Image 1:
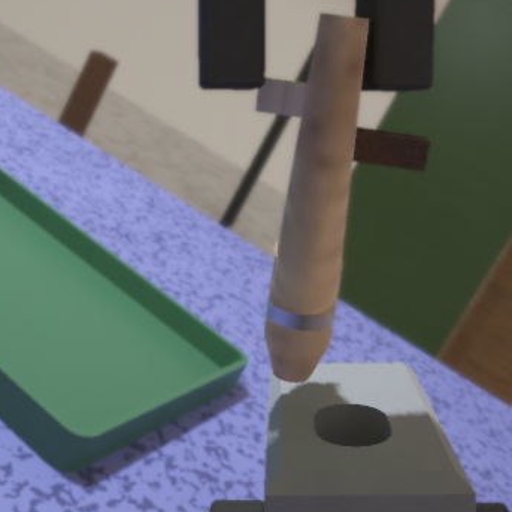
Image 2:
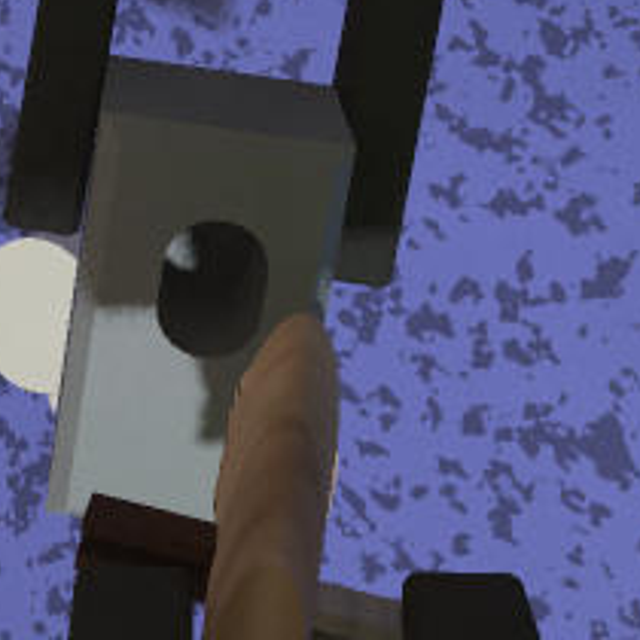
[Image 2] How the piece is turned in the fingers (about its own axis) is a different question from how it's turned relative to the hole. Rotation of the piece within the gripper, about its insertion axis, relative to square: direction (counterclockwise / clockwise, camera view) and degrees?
clockwise, 11°

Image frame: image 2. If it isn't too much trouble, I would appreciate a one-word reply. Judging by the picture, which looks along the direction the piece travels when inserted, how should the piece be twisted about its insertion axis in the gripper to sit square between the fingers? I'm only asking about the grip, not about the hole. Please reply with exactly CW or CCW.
CCW

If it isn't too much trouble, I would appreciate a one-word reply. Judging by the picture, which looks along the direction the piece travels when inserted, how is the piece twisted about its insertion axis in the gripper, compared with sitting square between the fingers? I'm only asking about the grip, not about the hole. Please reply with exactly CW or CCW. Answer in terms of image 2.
CW

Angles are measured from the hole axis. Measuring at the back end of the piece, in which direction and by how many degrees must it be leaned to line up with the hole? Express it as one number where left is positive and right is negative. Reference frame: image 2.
-6°

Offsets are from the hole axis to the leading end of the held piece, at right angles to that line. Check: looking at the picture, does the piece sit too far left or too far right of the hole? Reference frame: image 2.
Too far right

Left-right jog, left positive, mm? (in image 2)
4.3 mm

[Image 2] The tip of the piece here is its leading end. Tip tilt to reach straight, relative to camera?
9° toward the camera.

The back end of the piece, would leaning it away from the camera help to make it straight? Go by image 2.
Yes

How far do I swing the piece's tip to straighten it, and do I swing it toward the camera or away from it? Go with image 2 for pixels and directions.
9°, toward the camera

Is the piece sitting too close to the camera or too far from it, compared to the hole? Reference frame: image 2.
Too far

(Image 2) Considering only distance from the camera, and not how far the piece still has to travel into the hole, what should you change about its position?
Move it closer to the camera

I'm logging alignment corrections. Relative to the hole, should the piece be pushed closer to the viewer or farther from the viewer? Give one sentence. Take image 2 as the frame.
It should be pushed closer to the viewer.
